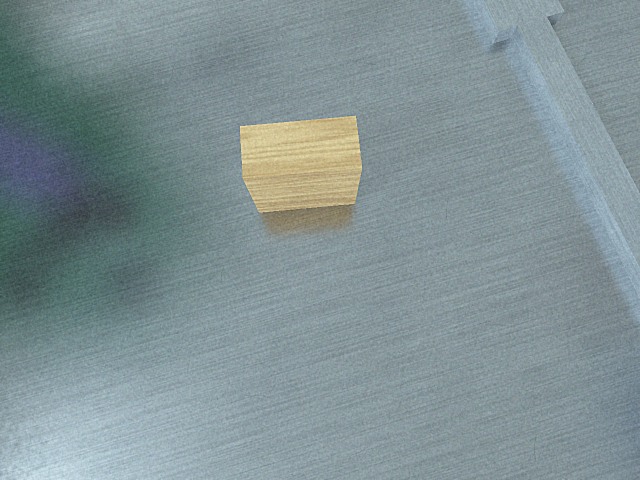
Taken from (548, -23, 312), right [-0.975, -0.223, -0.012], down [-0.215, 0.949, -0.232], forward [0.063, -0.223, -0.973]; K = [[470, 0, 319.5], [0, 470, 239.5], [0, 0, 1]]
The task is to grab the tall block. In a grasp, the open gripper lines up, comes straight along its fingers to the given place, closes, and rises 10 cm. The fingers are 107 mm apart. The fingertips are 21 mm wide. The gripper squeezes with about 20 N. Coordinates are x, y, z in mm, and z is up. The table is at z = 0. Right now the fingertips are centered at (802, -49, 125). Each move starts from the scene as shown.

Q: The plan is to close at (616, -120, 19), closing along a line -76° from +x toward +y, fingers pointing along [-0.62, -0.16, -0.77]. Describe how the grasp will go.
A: It's held firmly, and lifts cleanly.

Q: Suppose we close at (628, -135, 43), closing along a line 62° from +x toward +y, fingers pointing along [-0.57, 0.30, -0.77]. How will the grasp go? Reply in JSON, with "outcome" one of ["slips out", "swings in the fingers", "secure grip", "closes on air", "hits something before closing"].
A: {"outcome": "slips out"}

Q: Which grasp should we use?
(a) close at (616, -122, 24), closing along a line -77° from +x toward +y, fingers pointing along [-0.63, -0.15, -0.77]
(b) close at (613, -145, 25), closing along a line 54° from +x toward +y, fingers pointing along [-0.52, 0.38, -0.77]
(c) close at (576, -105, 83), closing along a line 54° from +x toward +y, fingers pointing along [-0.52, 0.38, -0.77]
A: (a)

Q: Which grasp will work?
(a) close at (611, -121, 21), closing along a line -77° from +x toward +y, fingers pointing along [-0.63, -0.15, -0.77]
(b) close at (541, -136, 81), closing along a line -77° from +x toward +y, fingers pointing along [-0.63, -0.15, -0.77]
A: (a)

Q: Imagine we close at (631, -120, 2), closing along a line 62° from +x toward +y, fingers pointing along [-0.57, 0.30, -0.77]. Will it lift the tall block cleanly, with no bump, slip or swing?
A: No

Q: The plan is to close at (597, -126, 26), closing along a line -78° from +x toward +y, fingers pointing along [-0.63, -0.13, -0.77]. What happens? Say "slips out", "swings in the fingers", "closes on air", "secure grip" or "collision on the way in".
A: secure grip

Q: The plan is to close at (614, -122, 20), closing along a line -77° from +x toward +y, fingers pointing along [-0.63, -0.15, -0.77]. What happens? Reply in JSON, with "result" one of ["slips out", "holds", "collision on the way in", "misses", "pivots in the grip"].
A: {"result": "holds"}

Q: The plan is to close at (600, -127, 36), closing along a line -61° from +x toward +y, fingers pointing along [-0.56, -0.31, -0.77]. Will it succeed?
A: Yes.
